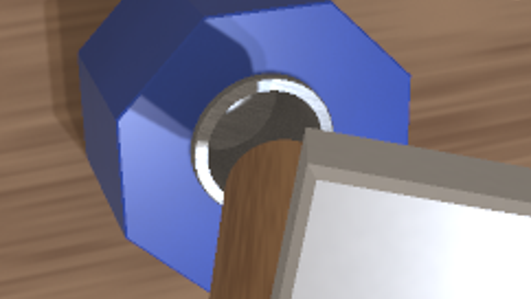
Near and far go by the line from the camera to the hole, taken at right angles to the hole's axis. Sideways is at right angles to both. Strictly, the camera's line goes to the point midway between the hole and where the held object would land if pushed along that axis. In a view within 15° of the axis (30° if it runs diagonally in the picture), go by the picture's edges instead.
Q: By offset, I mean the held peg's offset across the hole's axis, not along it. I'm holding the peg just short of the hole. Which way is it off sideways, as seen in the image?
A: Left.
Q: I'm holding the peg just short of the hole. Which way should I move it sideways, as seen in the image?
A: Right.
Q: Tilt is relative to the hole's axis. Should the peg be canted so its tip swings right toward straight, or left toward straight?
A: Left
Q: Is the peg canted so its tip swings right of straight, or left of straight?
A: Right
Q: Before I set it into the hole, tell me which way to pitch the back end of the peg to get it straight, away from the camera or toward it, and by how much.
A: Away from the camera by 17°
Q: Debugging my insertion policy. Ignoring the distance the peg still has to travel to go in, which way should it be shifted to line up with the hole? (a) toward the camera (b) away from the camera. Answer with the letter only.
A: b
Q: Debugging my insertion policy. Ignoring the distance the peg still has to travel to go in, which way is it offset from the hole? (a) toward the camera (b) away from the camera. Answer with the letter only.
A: a
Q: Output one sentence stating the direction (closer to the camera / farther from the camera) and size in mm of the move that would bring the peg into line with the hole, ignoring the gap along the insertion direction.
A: Move it 7 mm farther from the camera.
